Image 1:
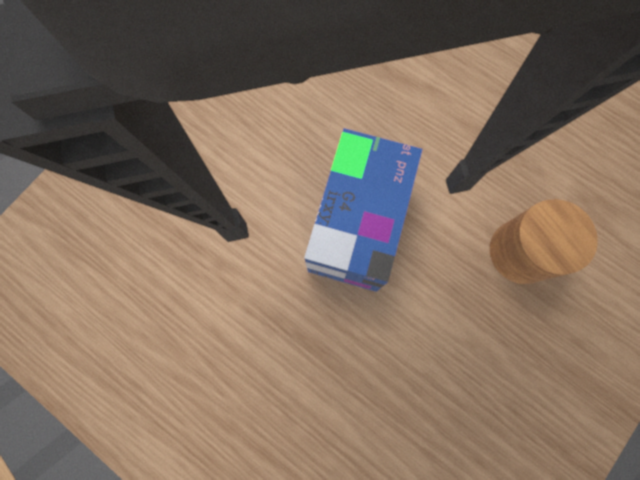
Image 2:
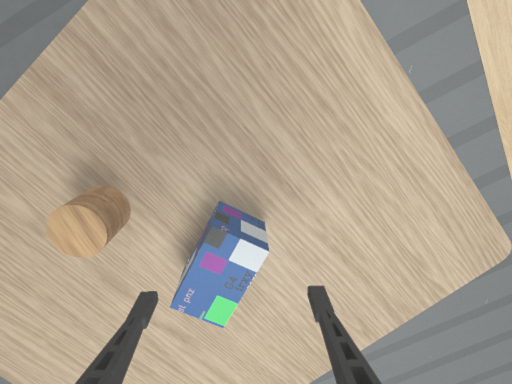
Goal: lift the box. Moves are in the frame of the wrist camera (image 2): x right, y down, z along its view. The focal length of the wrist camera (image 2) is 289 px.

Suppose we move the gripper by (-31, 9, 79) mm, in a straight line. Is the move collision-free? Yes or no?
No

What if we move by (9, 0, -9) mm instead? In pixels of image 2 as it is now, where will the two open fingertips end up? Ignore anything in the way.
(169, 301) and (327, 296)

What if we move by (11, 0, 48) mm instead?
(196, 272) and (311, 268)
